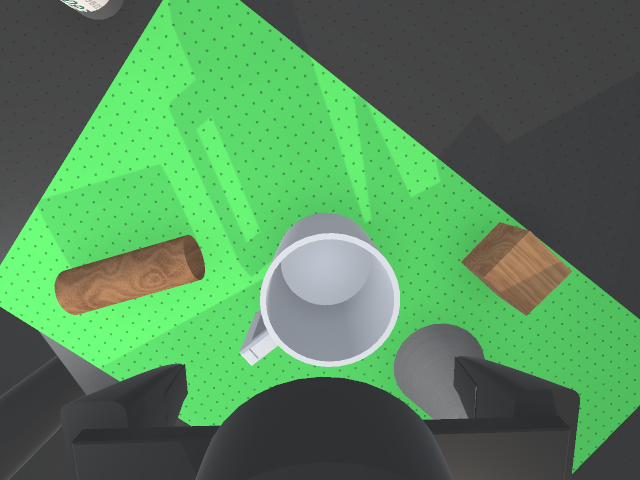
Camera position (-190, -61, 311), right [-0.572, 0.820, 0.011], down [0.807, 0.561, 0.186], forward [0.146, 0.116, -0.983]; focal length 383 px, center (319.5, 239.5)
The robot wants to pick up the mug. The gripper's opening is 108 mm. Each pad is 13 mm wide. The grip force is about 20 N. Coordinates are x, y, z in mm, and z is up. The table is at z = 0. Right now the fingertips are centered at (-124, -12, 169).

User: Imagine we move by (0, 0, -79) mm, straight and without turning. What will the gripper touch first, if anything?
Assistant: Nothing

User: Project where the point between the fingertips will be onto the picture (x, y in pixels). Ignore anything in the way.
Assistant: (318, 305)

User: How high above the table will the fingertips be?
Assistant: 90 mm

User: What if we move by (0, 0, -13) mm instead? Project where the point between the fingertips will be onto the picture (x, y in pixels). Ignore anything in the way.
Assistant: (320, 359)

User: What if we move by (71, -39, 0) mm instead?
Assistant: (146, 454)
